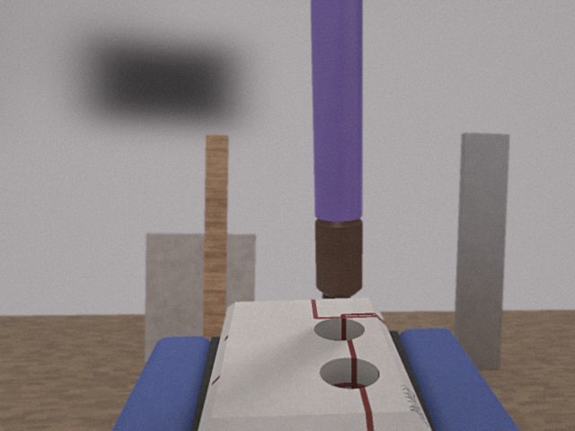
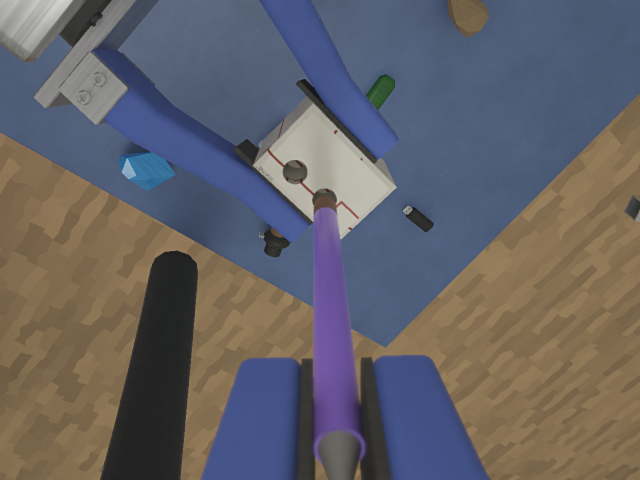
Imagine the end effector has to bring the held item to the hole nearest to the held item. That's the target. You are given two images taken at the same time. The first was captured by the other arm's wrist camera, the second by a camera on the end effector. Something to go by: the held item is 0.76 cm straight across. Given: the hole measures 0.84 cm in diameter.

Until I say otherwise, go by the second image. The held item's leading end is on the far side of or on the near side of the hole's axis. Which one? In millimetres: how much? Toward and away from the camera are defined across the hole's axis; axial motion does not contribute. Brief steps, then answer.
The second image: leading end at (324, 206), hole at (324, 200)
The first image: leading end at (339, 291), hole at (339, 329)
Let g be the gap along the axis, d the offset away from the second image's camera, and s the offset to the right in the second image
s ≈ 0.0 mm
In the second image it looks 2.0 mm out along the axis: 0.29 g + 0.96 d = 2.0
In the first image it looks 6.0 mm out along the axis: 0.9 g + 0.35 d + 0.26 s = 6.0
Solving: g = 6.6 mm, d = 0.1 mm
Answer: Far side, 0.1 mm
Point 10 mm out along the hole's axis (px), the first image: (338, 272)
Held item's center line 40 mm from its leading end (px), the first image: (336, 33)
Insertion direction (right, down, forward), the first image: [0.03, 0.97, 0.24]
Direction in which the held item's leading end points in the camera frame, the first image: [0.03, 0.97, 0.24]
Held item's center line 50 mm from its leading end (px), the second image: (328, 267)
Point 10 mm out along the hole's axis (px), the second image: (325, 209)
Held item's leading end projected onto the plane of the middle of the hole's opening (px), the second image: (324, 200)
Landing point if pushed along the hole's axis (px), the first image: (339, 328)
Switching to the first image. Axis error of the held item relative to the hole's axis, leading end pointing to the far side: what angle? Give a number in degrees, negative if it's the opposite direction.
0
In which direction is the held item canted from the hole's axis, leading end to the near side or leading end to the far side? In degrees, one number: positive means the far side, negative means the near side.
0
